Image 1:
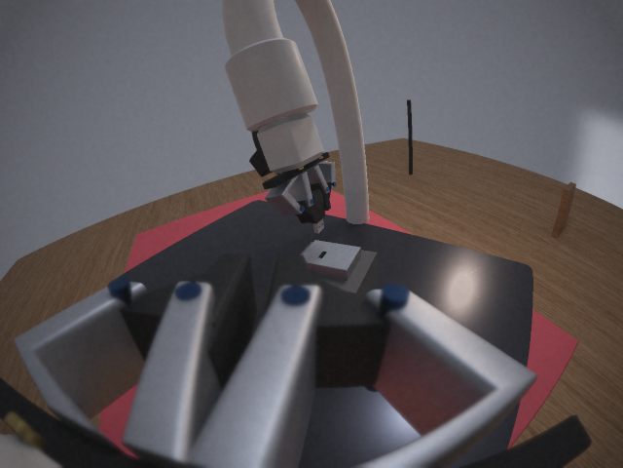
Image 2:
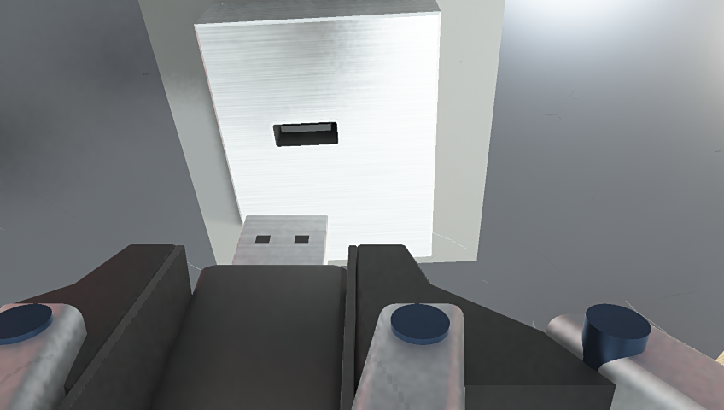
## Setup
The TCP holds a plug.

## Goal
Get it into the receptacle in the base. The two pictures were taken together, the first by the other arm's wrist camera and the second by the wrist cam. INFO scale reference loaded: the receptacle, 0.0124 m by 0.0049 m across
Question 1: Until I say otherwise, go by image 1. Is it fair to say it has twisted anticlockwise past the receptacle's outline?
No
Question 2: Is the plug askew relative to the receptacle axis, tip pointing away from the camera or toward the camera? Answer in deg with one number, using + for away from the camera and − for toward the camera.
0
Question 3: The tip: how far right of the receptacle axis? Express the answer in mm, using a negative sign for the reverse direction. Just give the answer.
-0.1
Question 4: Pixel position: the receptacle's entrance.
(322, 254)
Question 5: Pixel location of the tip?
(319, 230)
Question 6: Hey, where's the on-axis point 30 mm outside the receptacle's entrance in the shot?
(319, 229)
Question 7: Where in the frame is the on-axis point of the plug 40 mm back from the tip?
(314, 192)
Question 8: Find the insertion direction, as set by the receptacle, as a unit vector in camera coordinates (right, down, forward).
[0.12, 0.86, 0.49]
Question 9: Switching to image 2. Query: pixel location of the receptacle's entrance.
(306, 134)
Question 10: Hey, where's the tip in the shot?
(288, 226)
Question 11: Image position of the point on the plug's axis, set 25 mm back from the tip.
(261, 371)
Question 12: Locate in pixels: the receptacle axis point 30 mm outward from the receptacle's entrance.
(287, 232)
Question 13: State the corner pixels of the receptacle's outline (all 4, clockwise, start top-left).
(272, 124), (336, 121), (338, 143), (276, 146)
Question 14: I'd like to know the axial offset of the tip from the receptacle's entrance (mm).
28.8 mm
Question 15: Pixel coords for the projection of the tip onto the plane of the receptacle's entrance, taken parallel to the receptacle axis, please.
(306, 133)
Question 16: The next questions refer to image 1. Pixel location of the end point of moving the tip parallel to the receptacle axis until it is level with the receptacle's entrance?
(322, 254)
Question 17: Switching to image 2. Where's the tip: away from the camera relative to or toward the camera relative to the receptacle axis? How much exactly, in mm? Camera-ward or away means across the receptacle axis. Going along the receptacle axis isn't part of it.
Toward, 0.1 mm
